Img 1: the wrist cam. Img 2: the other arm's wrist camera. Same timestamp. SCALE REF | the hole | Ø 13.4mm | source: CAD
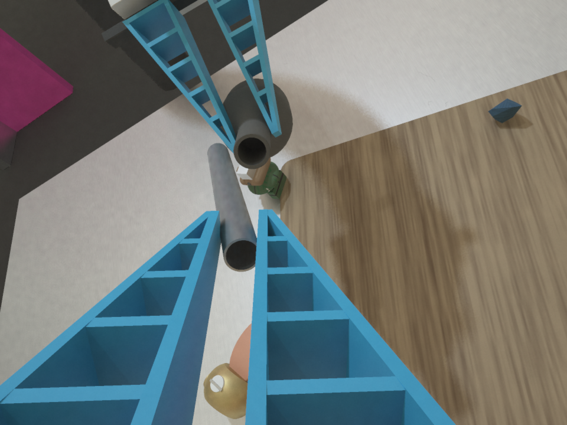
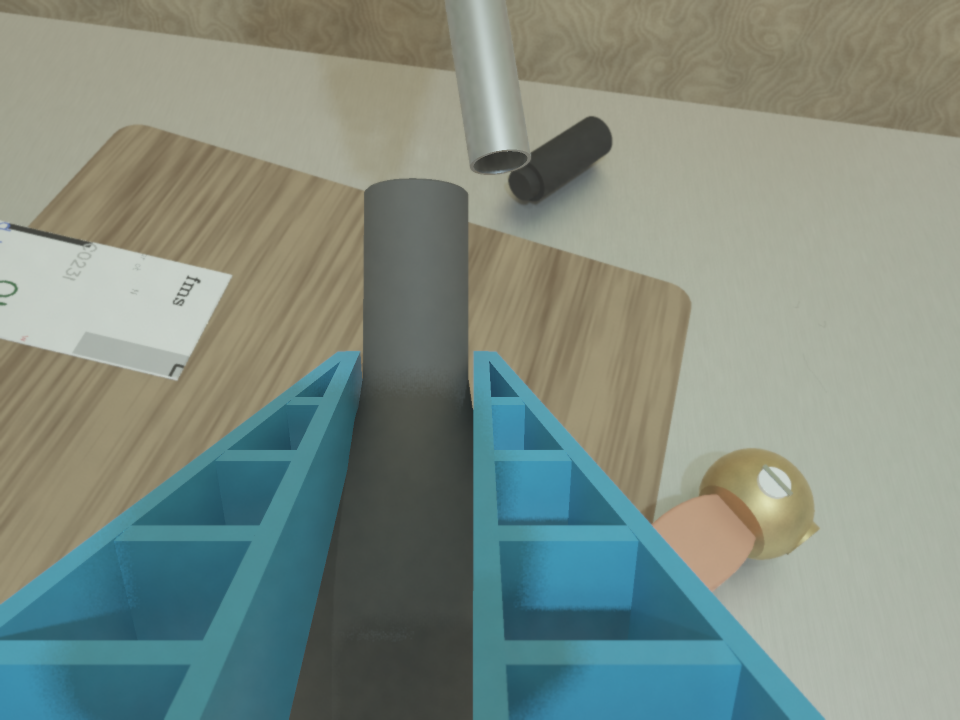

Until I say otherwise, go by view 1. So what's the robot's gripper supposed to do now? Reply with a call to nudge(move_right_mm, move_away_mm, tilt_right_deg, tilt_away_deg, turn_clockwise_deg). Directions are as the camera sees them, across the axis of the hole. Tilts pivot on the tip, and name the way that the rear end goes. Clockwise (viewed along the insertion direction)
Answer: nudge(14.8, -4.3, -9, 3, 0)
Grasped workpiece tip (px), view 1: [218, 153]
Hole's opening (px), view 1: [251, 151]
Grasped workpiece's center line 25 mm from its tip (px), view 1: [221, 169]
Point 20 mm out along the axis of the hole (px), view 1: [250, 163]
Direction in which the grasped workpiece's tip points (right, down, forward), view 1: [-0.19, -0.38, 0.91]
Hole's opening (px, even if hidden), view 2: [416, 192]
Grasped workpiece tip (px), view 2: [500, 162]
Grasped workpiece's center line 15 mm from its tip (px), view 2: [486, 73]
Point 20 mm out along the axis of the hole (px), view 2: [417, 75]
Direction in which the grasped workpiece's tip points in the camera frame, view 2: [0.14, 0.98, -0.13]
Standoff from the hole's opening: 2.8 mm
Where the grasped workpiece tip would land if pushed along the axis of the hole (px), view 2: [500, 180]
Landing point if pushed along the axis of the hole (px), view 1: [218, 151]
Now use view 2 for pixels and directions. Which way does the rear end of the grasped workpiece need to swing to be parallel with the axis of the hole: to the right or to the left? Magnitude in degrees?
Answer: 8° right
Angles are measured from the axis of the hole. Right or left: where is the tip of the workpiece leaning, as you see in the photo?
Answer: right
